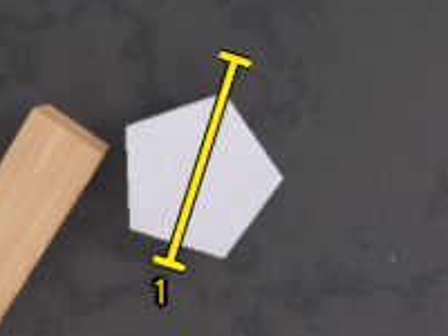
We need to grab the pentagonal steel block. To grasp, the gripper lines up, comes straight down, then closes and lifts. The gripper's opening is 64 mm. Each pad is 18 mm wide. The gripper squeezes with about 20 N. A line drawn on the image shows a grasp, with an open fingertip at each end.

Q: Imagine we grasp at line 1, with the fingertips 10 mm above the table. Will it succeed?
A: Yes
